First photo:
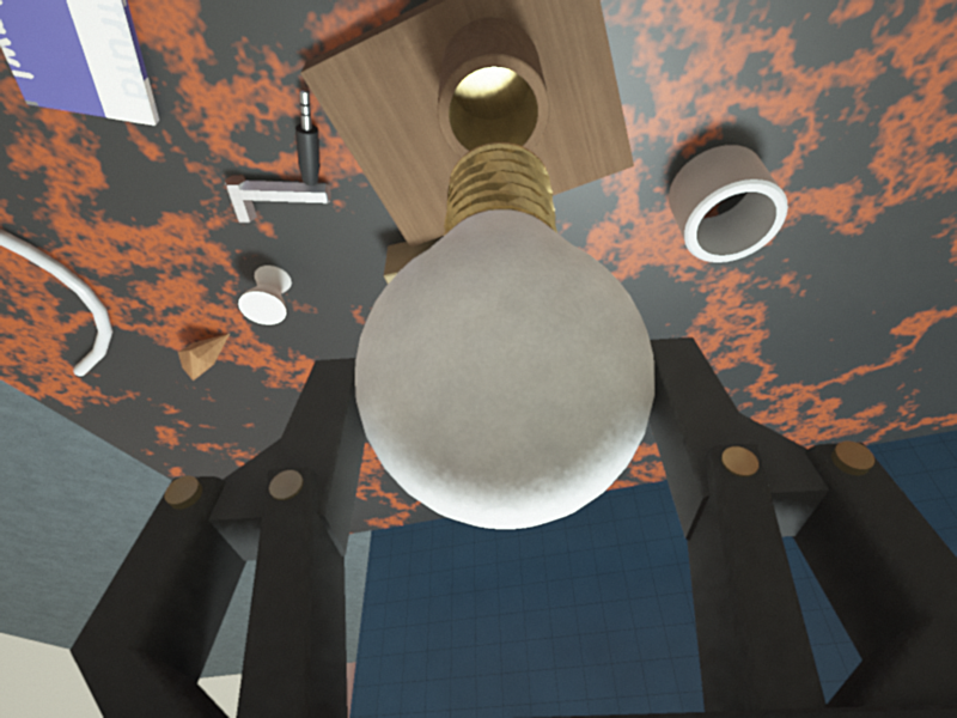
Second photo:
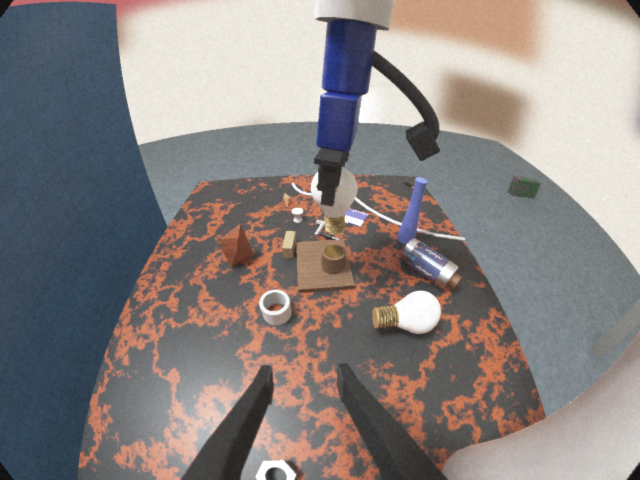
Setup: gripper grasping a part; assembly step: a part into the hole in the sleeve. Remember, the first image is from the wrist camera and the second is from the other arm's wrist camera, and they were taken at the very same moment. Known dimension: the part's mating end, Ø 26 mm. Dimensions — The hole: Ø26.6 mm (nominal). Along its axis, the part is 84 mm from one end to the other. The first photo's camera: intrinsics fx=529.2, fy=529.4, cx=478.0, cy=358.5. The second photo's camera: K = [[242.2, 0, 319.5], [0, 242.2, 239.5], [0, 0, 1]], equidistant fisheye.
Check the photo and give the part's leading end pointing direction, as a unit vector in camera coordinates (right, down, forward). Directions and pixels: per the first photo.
[0.01, -0.80, 0.60]
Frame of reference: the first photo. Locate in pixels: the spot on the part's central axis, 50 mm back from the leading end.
(502, 344)
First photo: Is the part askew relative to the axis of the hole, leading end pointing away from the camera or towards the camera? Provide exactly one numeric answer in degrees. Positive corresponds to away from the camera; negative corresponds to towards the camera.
-4
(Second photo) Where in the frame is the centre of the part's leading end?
(335, 229)
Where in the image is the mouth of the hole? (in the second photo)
(333, 251)
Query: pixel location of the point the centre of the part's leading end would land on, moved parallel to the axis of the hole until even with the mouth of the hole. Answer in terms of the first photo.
(493, 115)
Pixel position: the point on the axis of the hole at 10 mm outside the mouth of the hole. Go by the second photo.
(334, 246)
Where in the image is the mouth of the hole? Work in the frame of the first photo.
(493, 115)
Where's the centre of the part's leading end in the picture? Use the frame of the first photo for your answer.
(499, 187)
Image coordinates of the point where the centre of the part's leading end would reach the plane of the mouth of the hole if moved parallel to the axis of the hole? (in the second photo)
(333, 251)
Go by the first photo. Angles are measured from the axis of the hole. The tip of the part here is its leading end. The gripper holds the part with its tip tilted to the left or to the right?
The tip is tilted to the right.
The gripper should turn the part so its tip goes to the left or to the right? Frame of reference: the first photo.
So the tip goes to the left.
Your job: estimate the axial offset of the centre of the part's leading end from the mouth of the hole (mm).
38.7 mm
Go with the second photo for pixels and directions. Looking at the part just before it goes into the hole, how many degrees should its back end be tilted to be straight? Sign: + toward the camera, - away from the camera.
+2°
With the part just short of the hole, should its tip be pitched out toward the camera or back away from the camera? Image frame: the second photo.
Back away from the camera
